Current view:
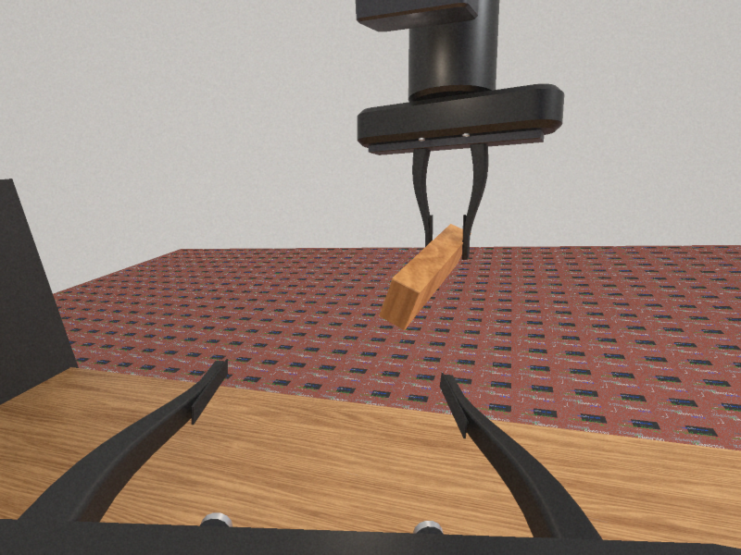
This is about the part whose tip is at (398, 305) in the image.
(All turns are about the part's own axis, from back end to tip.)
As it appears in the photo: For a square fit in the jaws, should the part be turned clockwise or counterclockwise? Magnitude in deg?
Counterclockwise, 25 deg
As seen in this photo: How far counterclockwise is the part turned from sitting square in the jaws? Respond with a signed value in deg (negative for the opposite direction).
-25
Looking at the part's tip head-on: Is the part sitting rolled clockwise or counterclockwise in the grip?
Clockwise
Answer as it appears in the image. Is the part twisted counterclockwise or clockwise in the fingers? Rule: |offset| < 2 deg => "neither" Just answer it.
Clockwise
